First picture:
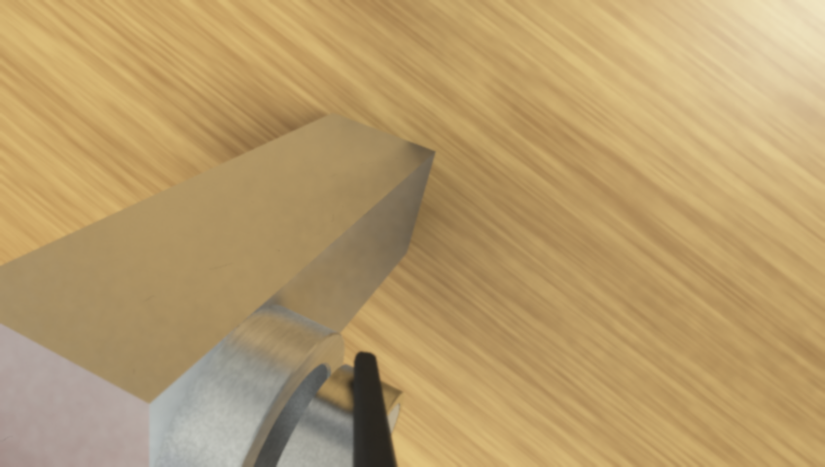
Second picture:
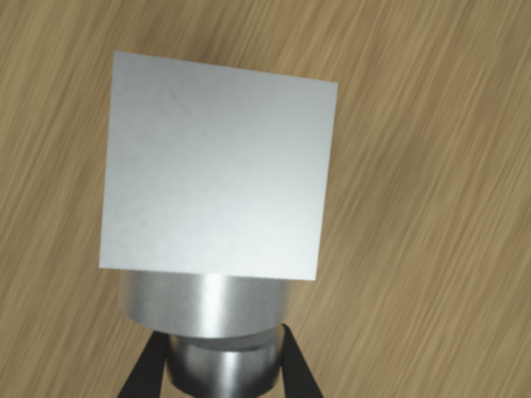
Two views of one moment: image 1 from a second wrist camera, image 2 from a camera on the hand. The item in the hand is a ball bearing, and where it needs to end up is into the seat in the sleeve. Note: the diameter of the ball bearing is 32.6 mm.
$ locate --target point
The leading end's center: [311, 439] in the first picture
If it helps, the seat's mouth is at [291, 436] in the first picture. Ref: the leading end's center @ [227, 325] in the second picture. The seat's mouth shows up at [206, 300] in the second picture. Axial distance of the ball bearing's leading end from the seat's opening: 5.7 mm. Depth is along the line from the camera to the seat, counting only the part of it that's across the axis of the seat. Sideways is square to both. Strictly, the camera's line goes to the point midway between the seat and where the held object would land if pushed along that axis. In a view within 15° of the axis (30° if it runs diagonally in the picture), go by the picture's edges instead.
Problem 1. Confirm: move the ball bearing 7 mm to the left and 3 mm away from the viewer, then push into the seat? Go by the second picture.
Yes. It's already straight, so go ahead.
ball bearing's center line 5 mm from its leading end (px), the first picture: [333, 451]
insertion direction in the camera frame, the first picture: [-0.90, -0.37, 0.20]
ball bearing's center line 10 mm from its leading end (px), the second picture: [224, 358]
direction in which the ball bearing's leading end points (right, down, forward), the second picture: [0.10, -0.99, -0.07]
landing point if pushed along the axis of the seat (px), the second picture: [229, 305]
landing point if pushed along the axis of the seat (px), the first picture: [287, 426]
